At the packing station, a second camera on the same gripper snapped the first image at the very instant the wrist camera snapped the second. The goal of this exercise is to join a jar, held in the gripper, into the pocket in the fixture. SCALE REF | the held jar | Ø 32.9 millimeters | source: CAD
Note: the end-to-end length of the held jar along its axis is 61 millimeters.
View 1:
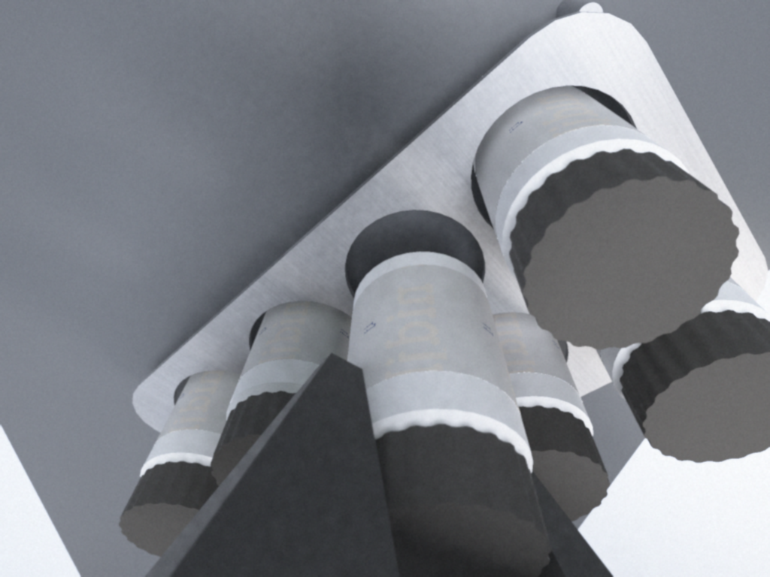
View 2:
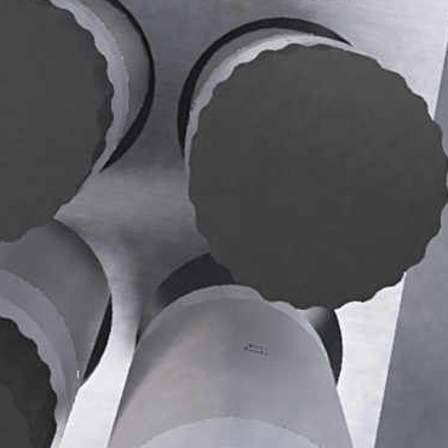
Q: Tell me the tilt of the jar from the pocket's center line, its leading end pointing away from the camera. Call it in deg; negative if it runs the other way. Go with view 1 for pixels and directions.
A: -1

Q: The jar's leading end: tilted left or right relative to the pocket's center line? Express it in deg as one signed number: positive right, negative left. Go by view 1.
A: -1

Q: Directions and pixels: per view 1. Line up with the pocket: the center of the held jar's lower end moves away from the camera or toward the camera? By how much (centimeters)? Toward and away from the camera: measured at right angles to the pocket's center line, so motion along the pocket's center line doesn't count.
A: 0.19 cm toward

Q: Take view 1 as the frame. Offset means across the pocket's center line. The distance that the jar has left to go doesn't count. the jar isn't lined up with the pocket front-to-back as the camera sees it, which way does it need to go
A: forward, toward the camera
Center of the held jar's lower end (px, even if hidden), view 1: (419, 303)
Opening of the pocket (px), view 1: (414, 274)
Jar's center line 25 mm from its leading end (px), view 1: (425, 377)
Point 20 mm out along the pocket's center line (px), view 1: (415, 320)
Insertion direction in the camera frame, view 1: [0.04, -0.57, 0.82]
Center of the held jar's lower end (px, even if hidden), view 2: (230, 380)
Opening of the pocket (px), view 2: (239, 352)
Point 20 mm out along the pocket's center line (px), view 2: (245, 416)
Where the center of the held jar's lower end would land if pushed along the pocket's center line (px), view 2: (228, 348)
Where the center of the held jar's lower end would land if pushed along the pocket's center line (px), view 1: (418, 279)
